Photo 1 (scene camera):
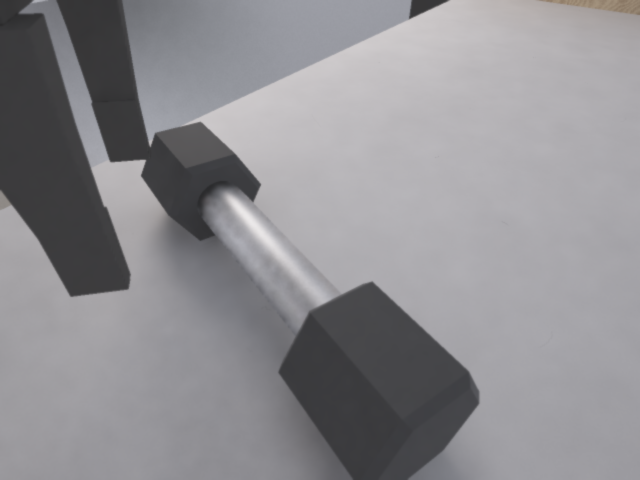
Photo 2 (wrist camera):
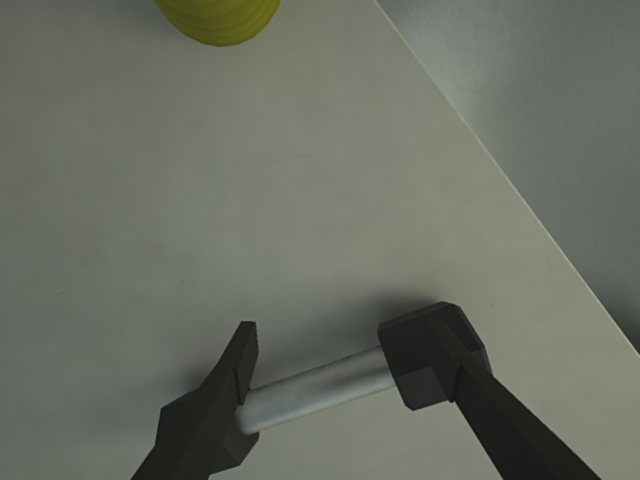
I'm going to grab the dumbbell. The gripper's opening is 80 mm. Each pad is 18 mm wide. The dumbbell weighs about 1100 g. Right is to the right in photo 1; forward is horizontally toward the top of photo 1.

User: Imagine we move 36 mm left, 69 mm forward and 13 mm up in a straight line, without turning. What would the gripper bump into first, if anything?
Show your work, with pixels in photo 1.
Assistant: Path of the gripper's tip: (119, 210) to (88, 108)
Height above the table: 45 mm to 58 mm
Nothing is in the way.
Answer: Nothing
